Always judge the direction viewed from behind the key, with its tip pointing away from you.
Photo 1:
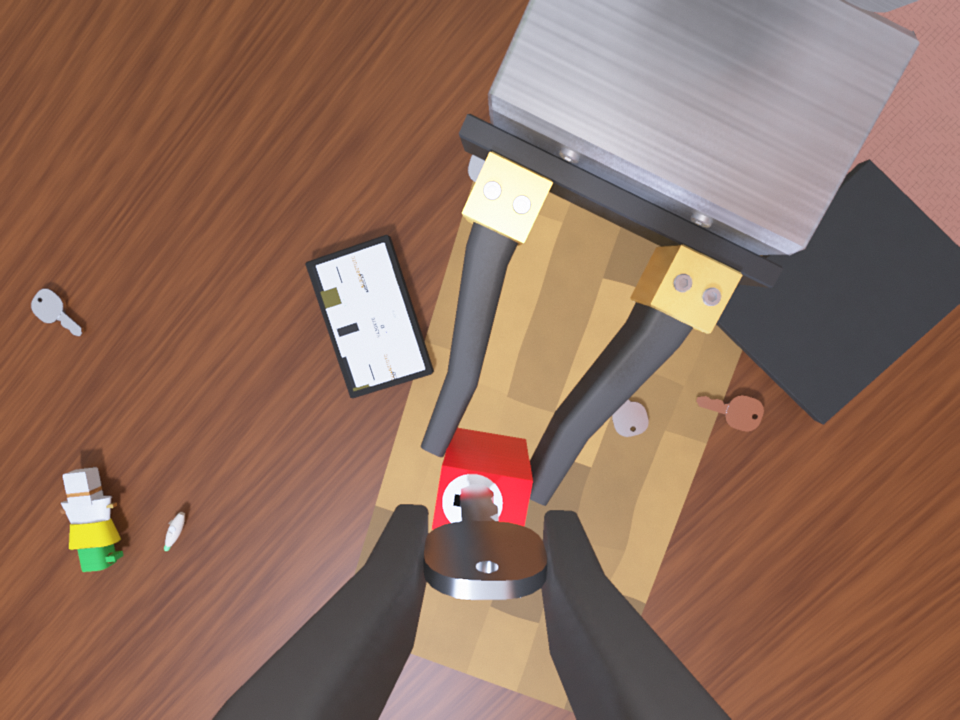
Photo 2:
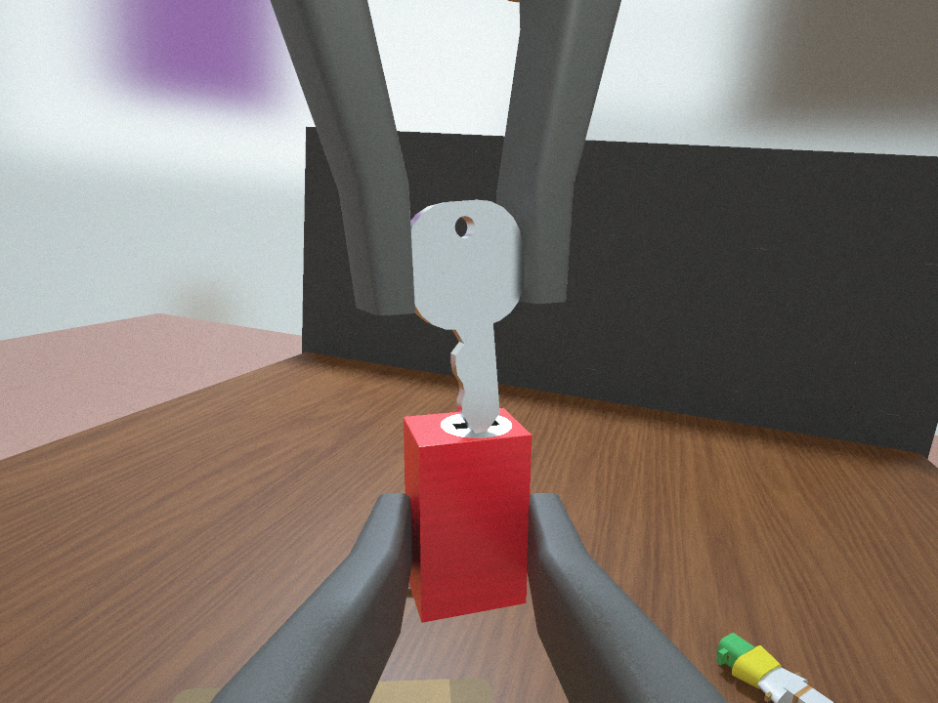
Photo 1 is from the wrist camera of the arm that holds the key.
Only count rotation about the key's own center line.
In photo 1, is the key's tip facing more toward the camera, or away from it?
away
